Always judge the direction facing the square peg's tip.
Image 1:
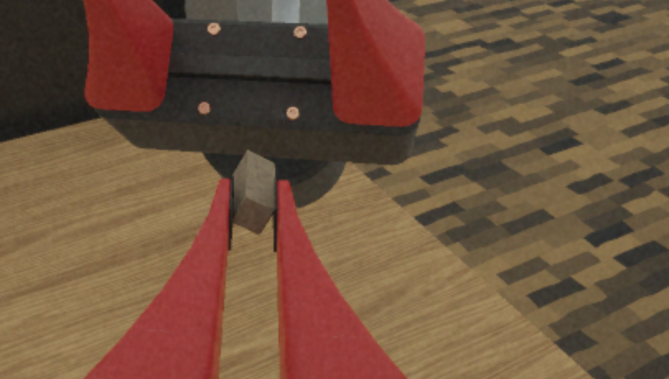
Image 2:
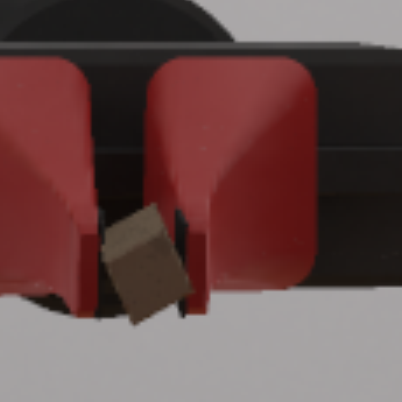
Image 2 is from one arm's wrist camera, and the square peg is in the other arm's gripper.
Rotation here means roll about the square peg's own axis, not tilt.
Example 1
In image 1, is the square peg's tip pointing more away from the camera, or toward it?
Away
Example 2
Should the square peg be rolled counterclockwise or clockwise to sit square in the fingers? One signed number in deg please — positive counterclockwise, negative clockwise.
-27
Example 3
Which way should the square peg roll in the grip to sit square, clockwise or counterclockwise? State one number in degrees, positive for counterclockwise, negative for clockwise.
-27
